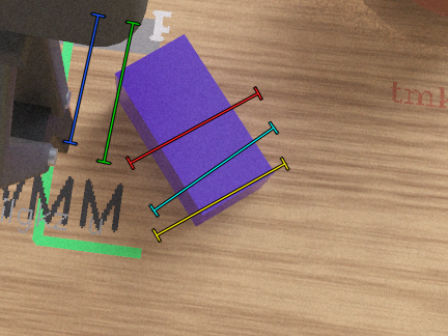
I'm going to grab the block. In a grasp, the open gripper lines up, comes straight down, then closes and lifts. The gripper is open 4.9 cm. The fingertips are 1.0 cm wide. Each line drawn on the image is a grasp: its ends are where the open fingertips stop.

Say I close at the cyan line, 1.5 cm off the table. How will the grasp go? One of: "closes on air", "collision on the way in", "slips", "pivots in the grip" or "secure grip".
secure grip
